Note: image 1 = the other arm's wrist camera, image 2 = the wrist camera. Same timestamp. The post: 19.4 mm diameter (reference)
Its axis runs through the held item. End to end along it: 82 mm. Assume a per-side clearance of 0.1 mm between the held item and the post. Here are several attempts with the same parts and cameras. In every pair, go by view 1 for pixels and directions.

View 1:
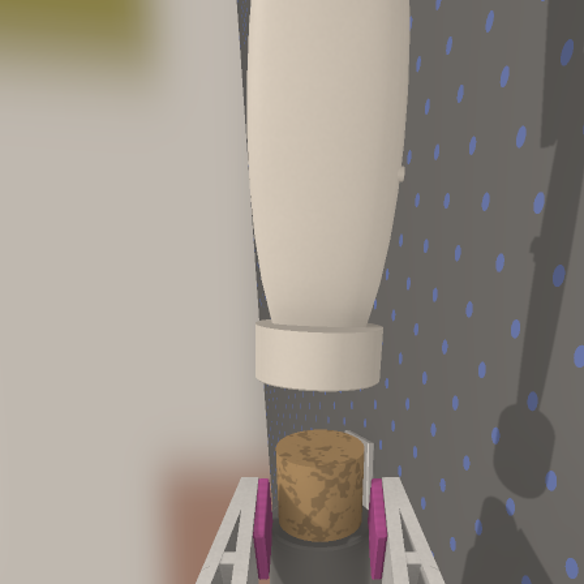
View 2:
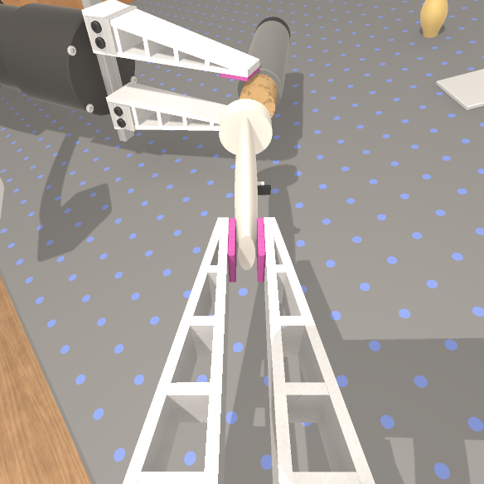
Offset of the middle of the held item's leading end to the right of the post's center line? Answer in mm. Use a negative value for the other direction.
-1

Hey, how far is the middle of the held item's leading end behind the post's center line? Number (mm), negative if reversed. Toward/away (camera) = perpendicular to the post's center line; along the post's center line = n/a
-3

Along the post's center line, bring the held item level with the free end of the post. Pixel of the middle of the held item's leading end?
(317, 454)

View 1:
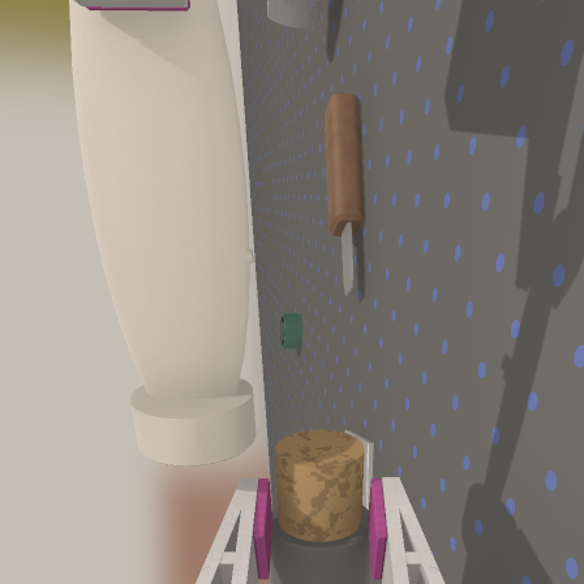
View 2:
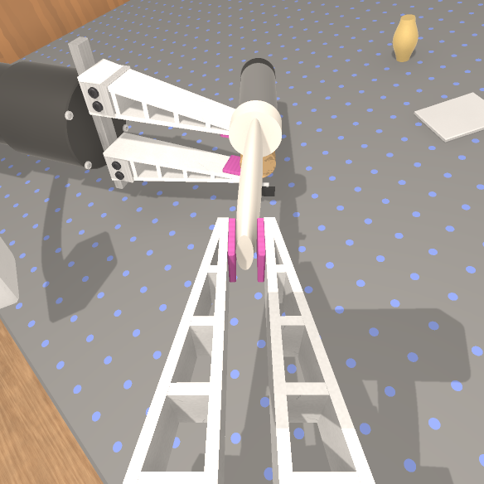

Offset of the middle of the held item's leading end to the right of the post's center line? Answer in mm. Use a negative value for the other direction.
-26

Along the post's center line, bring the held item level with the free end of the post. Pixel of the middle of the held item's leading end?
(199, 449)

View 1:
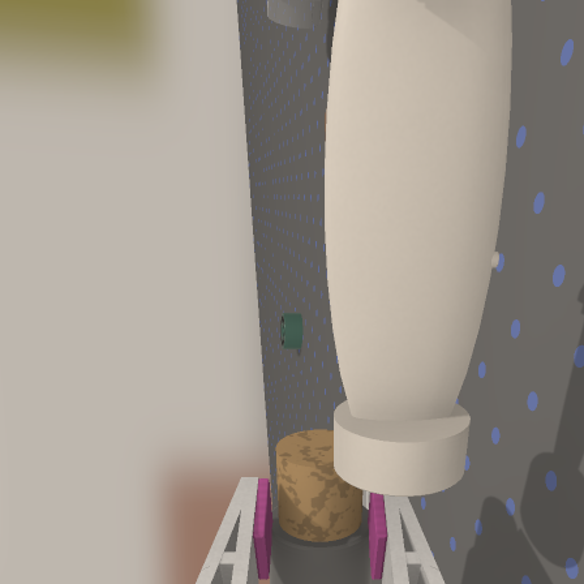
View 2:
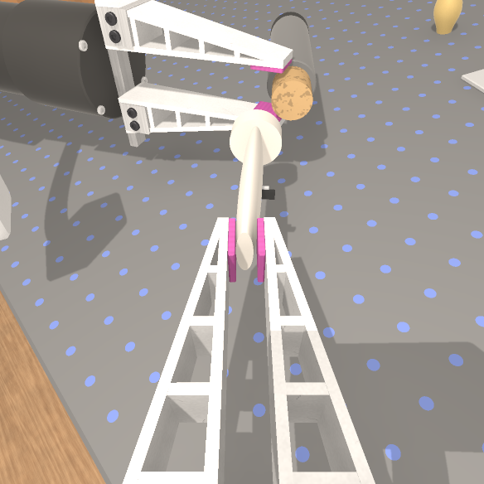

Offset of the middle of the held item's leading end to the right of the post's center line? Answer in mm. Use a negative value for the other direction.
16

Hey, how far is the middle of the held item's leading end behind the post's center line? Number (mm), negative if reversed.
-15

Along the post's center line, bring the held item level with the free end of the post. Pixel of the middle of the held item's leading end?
(397, 482)
